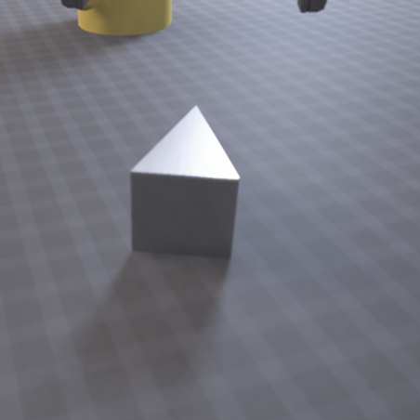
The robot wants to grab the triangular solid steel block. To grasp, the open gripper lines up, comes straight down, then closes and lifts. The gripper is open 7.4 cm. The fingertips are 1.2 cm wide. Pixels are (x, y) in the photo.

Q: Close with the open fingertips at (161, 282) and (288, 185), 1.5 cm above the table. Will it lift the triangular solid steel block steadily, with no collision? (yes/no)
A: no
